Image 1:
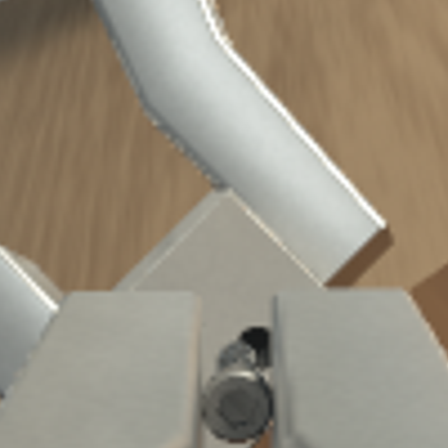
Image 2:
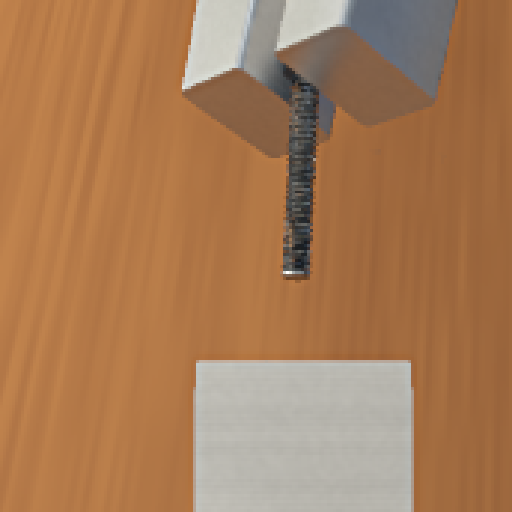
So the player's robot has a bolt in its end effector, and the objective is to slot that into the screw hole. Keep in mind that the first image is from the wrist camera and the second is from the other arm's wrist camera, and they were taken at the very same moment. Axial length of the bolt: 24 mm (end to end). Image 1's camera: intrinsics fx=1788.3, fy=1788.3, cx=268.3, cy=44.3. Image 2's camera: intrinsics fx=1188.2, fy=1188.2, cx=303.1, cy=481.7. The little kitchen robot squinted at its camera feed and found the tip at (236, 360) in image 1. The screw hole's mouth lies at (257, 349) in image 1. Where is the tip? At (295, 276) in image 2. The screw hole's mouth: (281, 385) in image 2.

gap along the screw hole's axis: 10.8 mm
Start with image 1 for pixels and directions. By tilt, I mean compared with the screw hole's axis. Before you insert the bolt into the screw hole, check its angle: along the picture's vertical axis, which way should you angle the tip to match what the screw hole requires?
Down
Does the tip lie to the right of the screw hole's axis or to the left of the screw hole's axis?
left
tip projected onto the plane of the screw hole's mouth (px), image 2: (295, 382)
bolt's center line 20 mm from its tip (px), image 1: (237, 398)
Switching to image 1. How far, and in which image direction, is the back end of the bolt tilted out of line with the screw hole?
2° to the left
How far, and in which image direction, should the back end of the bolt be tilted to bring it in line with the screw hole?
2° to the right
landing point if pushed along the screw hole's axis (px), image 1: (232, 347)
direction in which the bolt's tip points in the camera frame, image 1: [-0.02, 0.05, 1.00]
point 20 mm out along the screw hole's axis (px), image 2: (282, 193)
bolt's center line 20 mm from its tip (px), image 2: (305, 86)
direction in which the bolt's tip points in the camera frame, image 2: [-0.05, 0.99, -0.11]
